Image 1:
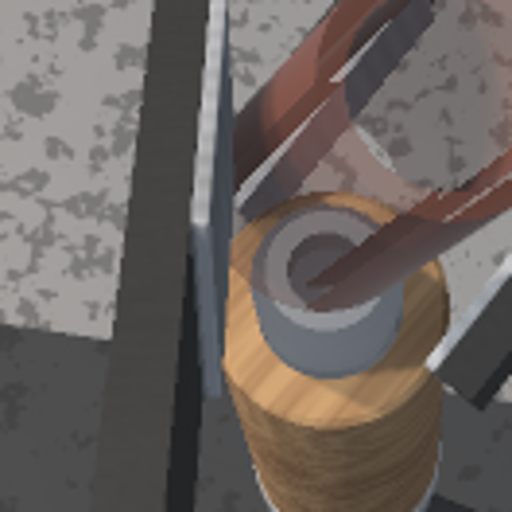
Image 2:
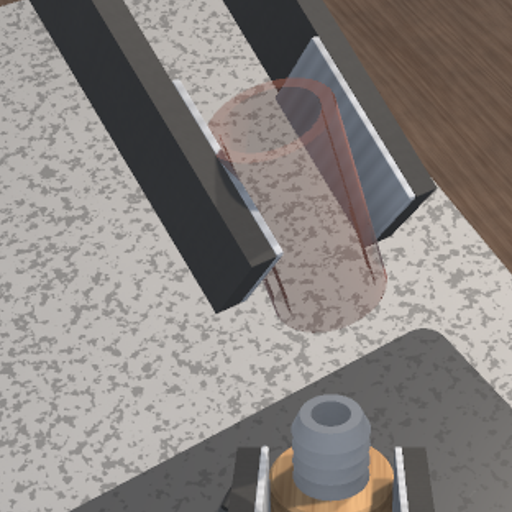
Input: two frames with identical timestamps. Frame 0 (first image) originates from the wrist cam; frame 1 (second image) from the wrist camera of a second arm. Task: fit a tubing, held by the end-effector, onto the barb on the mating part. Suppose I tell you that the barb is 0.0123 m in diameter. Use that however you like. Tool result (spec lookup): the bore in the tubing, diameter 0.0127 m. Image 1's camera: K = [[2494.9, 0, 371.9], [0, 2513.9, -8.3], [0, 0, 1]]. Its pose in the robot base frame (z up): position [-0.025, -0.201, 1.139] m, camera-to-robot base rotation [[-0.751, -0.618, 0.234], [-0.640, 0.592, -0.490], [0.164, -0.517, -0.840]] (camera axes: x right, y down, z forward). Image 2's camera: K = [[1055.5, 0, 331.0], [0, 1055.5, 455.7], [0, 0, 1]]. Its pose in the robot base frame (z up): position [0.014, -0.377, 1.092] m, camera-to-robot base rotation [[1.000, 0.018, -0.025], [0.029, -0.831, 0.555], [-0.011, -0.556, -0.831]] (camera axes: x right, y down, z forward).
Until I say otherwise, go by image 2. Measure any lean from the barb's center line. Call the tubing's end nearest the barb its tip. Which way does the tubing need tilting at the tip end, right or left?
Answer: Left

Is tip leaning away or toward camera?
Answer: away
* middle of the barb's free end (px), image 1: [326, 270]
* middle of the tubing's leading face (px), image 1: [316, 198]
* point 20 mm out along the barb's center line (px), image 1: [318, 202]
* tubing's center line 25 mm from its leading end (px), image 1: [427, 103]
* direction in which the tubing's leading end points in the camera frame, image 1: [-0.29, 0.31, 0.91]
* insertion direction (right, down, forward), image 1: [0.01, 0.34, 0.94]
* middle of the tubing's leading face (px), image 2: [330, 291]
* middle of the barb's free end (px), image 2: [331, 413]
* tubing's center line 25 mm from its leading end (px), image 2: [278, 142]
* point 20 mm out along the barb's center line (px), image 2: [330, 301]
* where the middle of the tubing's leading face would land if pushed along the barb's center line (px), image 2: [331, 413]
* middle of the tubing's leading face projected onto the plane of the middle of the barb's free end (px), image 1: [324, 271]
